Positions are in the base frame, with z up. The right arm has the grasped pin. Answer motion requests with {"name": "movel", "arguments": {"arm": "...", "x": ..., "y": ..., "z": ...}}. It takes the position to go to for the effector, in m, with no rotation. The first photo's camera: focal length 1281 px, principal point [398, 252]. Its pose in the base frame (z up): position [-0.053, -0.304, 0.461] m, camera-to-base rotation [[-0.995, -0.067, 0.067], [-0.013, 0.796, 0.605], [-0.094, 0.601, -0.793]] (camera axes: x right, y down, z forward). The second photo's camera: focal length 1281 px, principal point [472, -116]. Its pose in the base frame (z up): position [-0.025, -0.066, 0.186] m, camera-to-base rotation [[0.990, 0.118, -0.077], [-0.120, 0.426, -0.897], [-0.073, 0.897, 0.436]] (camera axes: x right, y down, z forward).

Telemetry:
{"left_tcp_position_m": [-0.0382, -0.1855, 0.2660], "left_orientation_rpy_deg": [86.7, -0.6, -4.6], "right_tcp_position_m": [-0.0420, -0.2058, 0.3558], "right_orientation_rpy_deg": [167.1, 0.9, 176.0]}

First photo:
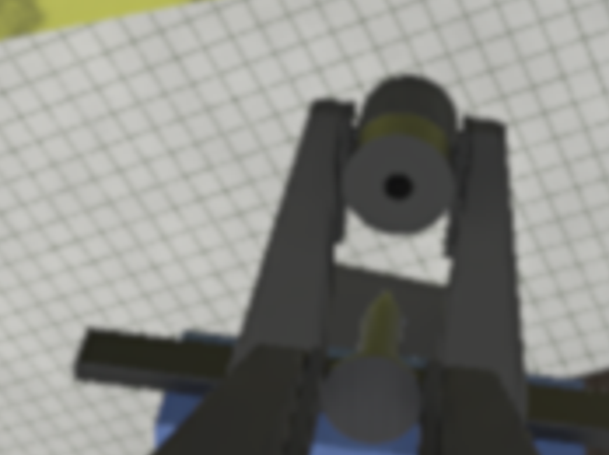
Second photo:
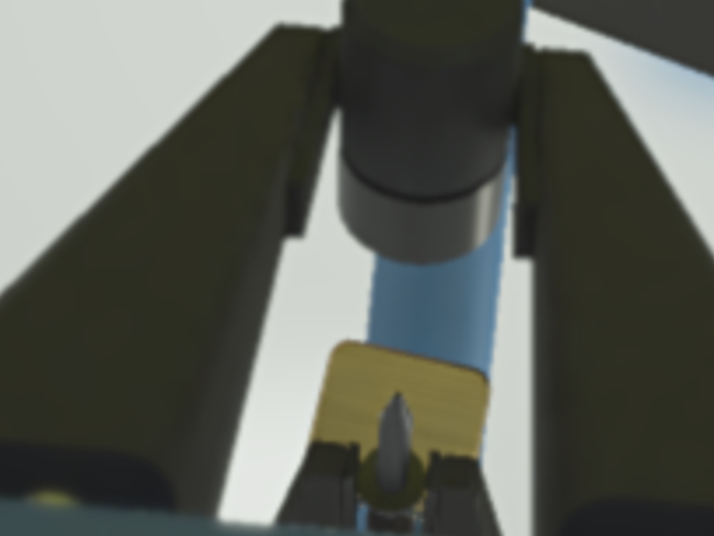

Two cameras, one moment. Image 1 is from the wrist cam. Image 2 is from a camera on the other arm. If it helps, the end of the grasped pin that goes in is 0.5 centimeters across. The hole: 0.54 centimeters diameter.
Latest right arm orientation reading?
[167.1, 0.9, 176.0]
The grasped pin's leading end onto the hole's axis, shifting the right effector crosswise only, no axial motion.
{"name": "movel", "arguments": {"arm": "right", "x": -0.0399, "y": -0.1949, "z": 0.3576}}
